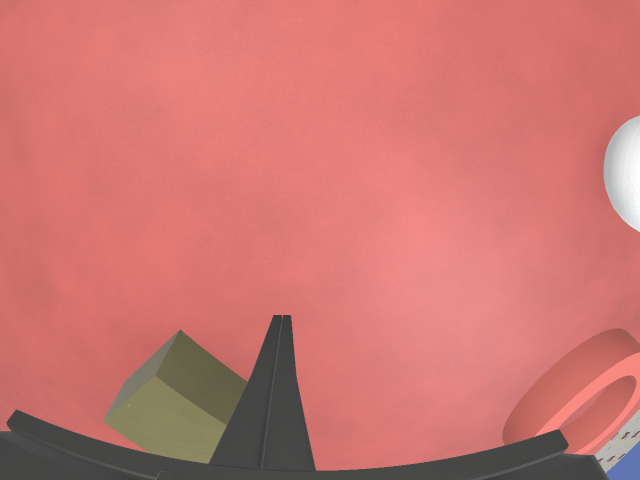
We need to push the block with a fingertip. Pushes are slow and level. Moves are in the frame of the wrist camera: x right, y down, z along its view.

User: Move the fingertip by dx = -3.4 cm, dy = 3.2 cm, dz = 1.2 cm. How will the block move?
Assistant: It slides along with almost no turn.
